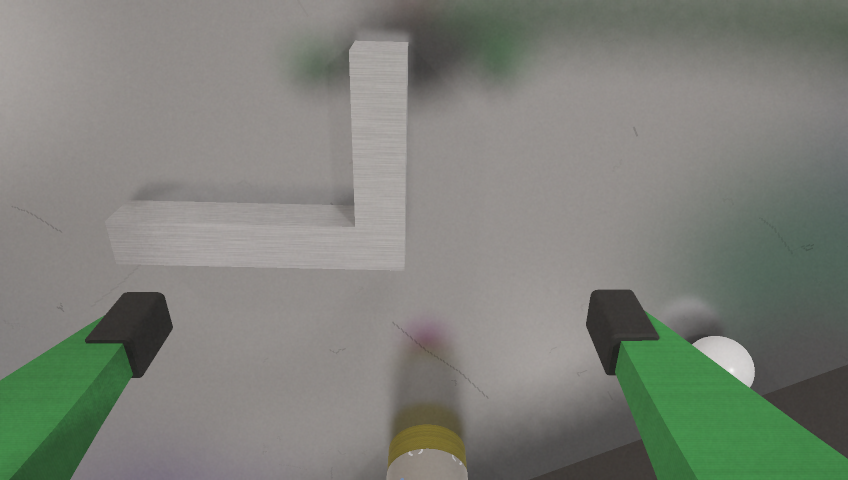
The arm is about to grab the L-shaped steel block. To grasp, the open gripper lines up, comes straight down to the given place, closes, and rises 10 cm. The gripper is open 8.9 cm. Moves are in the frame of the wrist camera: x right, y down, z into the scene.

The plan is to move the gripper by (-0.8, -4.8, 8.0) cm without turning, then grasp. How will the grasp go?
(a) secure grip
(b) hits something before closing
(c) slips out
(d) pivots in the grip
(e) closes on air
a
